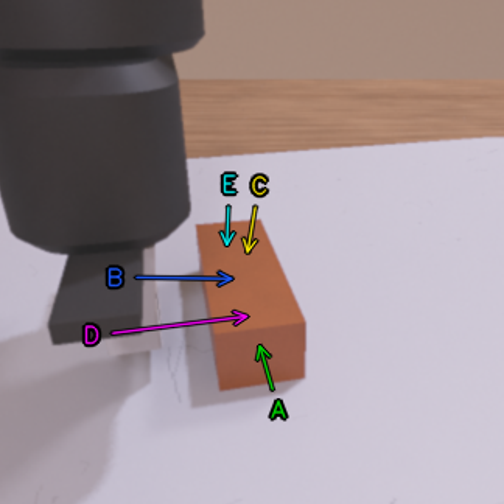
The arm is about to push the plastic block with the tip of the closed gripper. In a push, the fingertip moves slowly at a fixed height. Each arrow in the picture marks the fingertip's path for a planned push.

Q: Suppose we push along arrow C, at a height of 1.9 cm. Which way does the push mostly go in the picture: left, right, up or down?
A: down

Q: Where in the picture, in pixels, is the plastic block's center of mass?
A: (243, 291)

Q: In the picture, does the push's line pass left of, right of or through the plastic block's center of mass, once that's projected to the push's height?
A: Through it

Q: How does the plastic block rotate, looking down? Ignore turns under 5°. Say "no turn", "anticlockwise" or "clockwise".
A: no turn
